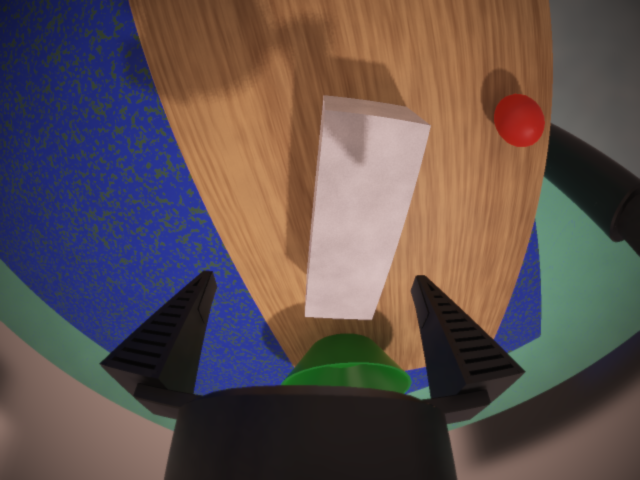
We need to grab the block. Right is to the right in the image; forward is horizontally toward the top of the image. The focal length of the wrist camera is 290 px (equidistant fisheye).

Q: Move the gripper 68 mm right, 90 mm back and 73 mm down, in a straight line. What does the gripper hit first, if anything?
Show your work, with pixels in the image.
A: Path of the gripper's tip: [314, 282] to [396, 294]
Height above the table: 114 mm to 41 mm
After 116 mm, a finger hits the block at [334, 288].
Answer: The block
